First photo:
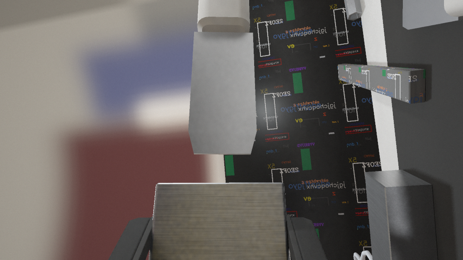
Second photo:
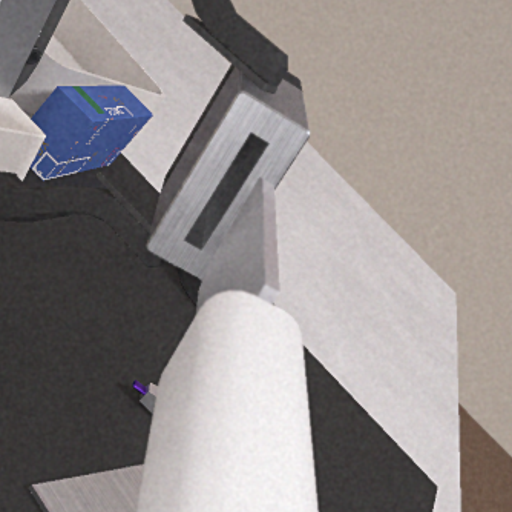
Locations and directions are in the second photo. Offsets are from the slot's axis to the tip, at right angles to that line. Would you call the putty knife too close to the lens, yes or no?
No
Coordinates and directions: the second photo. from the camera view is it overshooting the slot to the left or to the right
to the right
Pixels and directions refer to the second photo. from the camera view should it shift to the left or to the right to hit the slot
to the left
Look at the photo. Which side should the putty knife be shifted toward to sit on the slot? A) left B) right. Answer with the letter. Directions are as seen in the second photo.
A
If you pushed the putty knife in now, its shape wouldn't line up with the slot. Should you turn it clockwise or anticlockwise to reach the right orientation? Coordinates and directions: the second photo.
Turn it clockwise.
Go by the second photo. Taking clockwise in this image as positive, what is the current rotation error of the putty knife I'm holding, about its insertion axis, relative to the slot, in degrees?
-3°
